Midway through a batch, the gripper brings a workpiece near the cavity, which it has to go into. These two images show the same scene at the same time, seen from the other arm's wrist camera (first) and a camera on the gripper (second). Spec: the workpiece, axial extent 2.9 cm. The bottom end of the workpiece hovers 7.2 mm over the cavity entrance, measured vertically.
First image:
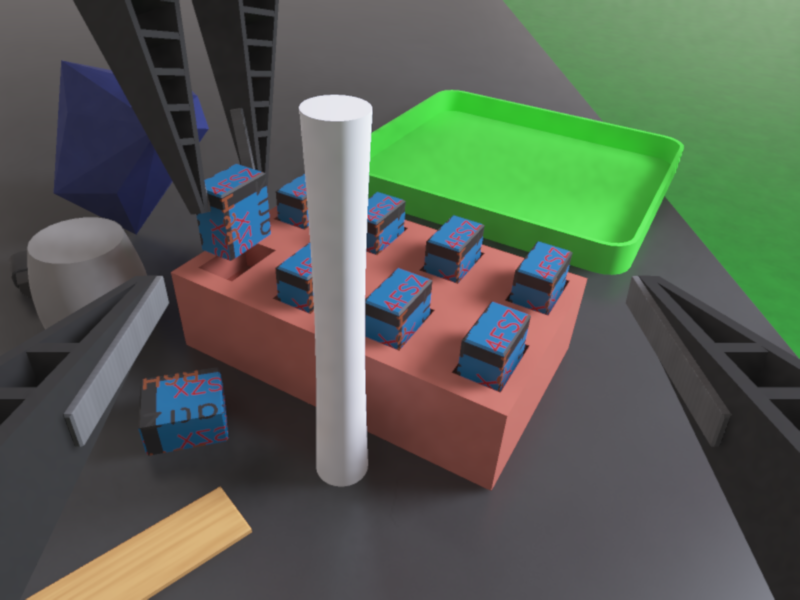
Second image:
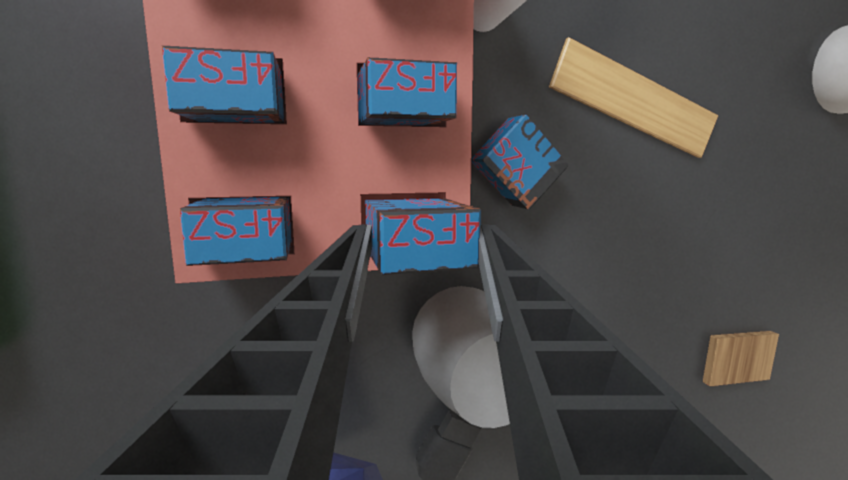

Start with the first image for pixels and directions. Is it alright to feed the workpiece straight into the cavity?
Yes. It's lined up and straight, so guide it straight in.
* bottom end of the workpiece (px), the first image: (237, 243)
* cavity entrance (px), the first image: (238, 258)
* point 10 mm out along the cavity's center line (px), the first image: (235, 238)
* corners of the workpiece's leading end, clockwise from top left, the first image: (205, 251), (244, 226), (268, 235), (230, 261)
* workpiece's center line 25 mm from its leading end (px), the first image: (230, 187)
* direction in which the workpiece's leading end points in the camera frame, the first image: [-0.04, 0.80, 0.60]
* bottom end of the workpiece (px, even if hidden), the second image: (406, 224)
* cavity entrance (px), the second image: (404, 221)
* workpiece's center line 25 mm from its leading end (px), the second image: (428, 239)
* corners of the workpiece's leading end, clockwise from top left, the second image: (367, 202), (443, 200), (443, 243), (369, 247)
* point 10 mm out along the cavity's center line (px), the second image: (411, 225)
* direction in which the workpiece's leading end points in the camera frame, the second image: [-0.25, -0.18, 0.95]
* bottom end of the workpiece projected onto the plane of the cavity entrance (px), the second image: (402, 220)
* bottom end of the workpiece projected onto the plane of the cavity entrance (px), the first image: (239, 258)
